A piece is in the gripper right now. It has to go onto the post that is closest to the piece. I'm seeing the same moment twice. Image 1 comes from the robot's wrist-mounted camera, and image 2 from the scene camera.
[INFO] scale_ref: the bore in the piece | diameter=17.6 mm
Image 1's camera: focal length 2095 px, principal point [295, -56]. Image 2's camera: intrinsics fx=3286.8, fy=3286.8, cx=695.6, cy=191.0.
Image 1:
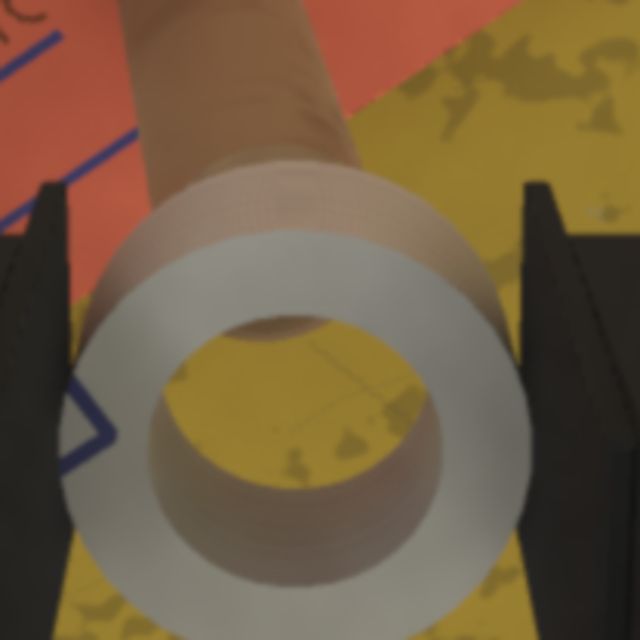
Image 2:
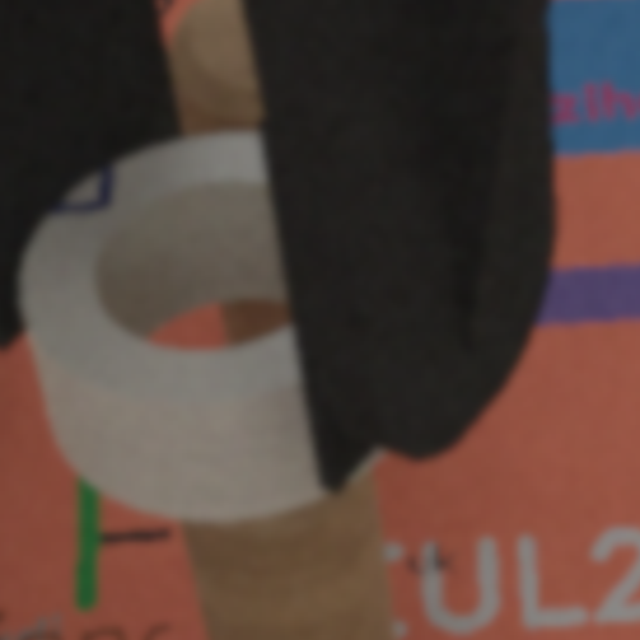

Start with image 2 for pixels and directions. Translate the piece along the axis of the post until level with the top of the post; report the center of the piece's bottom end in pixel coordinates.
[252, 451]
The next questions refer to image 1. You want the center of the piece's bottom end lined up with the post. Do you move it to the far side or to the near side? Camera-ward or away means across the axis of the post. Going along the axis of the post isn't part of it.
Near side
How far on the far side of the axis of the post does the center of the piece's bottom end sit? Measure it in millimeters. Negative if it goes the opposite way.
1.6
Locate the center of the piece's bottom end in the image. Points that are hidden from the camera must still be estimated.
[295, 364]
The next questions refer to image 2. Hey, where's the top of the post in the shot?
[264, 435]
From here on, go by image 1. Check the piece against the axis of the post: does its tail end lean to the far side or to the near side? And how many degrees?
Near side, 11°
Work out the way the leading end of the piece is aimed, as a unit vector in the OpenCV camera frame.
[0.00, -0.23, 0.97]
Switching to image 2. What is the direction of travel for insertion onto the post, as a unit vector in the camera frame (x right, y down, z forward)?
[-0.01, 0.58, 0.82]
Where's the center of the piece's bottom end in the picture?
[238, 382]
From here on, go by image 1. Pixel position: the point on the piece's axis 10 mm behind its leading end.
[295, 435]
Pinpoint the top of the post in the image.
[274, 260]
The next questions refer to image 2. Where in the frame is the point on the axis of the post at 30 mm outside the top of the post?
[222, 213]
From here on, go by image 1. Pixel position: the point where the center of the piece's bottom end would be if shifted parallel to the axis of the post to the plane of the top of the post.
[274, 281]
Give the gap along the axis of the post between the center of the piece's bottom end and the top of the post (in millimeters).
10.1 mm
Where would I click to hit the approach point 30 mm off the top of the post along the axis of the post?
[347, 541]
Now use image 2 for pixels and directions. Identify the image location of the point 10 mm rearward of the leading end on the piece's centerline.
[220, 285]
